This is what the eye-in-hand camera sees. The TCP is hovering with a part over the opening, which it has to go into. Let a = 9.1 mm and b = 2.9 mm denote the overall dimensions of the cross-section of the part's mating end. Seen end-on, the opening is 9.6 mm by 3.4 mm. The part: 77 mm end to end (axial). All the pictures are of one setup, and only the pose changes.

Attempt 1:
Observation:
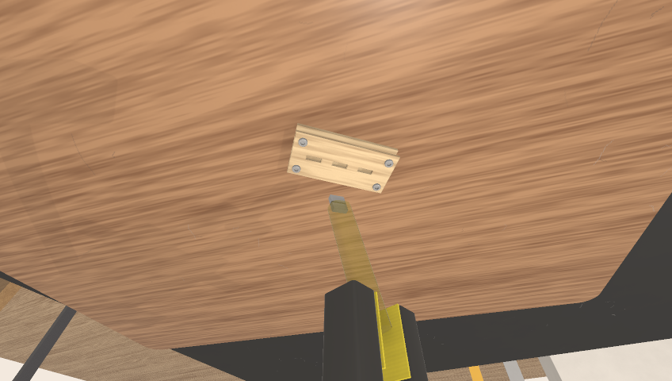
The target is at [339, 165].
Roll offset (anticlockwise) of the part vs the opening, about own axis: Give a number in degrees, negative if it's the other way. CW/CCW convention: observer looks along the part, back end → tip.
-8.1

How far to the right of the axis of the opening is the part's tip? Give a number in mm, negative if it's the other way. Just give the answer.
-2.6

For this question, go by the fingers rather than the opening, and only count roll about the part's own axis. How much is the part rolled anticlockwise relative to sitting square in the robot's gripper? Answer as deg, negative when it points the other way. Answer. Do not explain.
+21.3
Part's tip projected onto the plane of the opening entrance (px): [335, 170]

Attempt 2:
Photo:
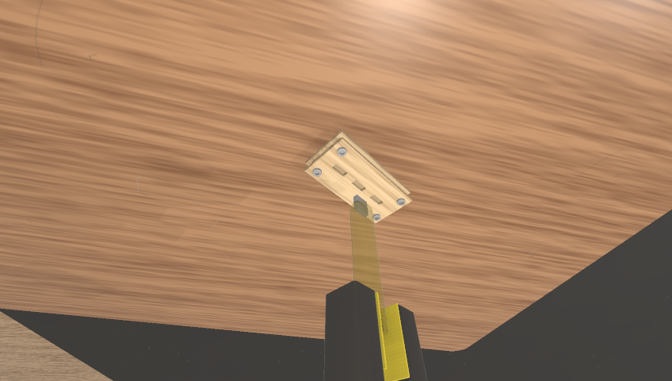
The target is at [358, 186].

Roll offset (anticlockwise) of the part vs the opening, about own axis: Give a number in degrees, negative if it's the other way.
0.0

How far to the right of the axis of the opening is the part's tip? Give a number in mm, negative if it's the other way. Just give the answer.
0.0

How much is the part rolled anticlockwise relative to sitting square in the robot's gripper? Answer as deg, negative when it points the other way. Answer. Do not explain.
0.0
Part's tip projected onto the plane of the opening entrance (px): [358, 186]

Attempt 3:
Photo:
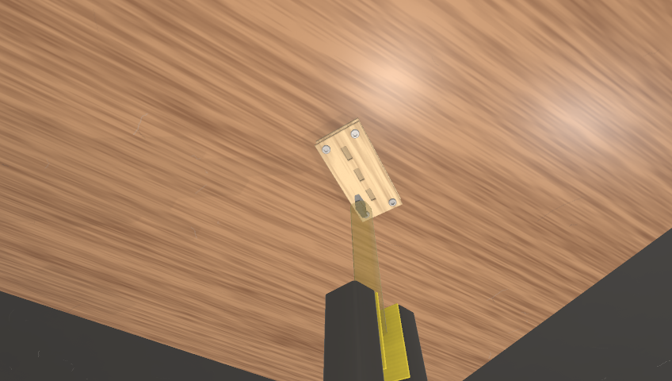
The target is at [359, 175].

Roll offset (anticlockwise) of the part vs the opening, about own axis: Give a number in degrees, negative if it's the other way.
+0.1

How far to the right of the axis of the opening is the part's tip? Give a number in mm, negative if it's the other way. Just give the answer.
-1.1

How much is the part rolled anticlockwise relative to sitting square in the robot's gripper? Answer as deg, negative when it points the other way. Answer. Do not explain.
-15.0
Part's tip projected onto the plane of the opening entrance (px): [358, 181]

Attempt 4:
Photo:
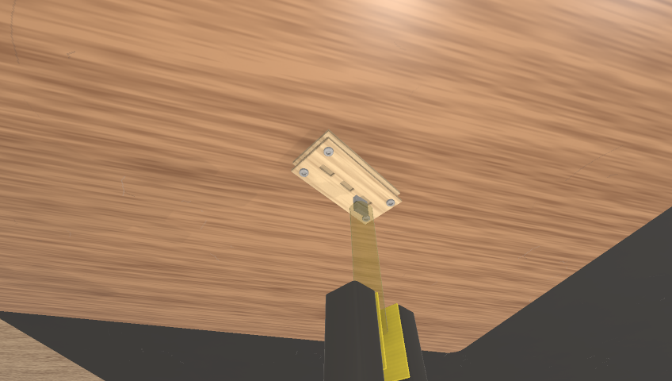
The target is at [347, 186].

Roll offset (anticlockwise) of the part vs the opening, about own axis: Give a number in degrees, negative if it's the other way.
+6.0

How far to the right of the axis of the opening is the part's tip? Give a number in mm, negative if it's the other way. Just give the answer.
+7.4

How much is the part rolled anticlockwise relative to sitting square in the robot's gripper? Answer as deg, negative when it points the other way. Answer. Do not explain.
+6.0
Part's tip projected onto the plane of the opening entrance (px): [359, 189]

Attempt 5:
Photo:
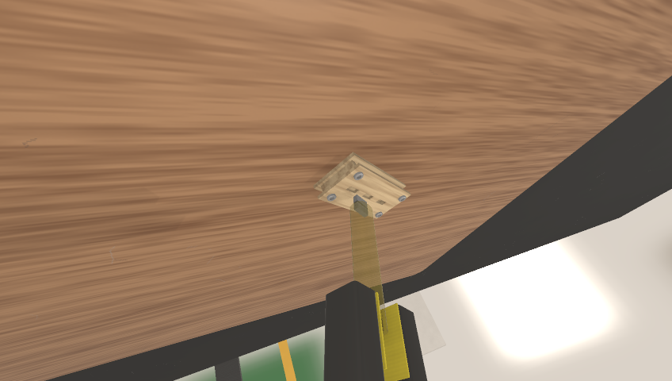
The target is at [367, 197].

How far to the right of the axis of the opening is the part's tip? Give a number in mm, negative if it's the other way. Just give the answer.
-5.0
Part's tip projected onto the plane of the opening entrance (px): [357, 193]

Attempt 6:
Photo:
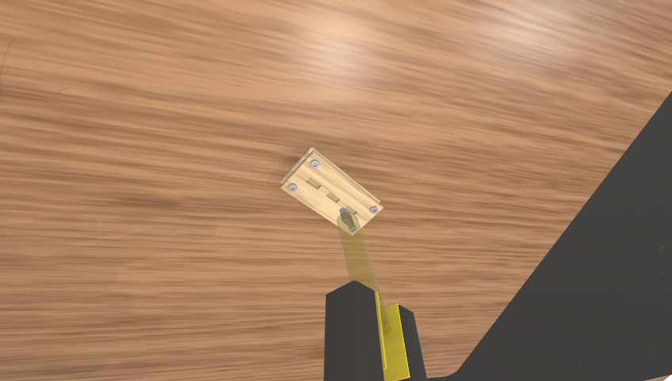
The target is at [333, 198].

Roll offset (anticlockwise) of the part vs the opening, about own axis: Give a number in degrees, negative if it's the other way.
-7.7

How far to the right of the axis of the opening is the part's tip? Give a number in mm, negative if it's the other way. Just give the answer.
+4.4

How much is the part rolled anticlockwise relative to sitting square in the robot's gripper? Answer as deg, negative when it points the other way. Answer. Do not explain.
-7.7
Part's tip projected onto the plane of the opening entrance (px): [340, 197]

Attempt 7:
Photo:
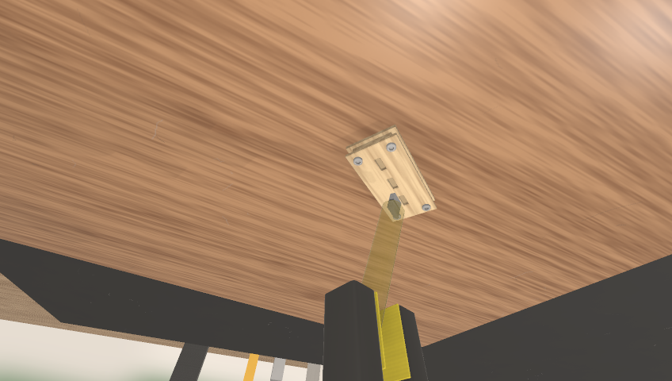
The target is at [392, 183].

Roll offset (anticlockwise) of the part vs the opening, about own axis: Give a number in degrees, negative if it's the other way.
+1.3

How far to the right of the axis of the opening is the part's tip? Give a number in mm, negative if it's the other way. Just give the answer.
+1.2

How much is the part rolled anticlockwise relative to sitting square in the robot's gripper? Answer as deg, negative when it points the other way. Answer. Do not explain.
-10.8
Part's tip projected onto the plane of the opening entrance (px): [394, 181]
